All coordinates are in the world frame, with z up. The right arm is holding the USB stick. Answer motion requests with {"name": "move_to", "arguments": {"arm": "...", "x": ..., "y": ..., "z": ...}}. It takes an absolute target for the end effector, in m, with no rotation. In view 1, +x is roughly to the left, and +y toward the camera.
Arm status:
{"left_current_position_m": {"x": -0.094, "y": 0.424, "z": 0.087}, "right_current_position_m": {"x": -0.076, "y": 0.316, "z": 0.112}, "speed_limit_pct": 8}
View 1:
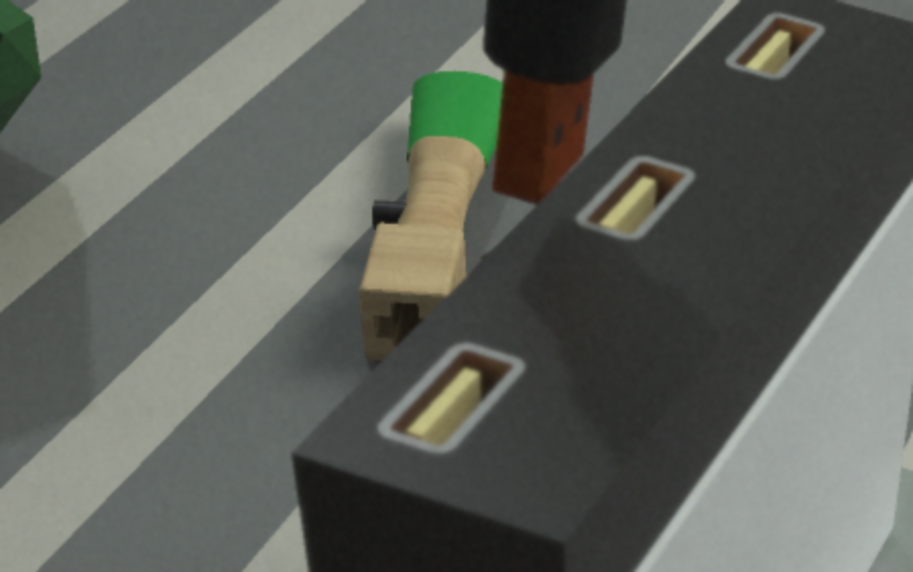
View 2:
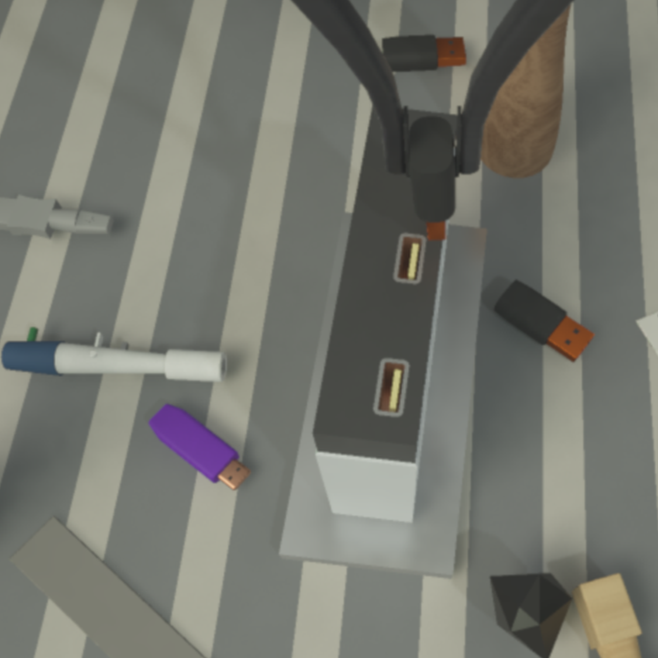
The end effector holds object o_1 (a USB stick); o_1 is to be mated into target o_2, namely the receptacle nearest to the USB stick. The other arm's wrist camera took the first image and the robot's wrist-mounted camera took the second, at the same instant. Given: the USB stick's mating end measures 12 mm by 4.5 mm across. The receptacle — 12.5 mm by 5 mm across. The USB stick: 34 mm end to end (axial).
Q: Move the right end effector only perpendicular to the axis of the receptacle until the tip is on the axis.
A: {"name": "move_to", "arguments": {"arm": "right", "x": -0.084, "y": 0.309, "z": 0.112}}

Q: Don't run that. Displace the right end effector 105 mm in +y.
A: {"name": "move_to", "arguments": {"arm": "right", "x": -0.076, "y": 0.421, "z": 0.112}}

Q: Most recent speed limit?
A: 8%
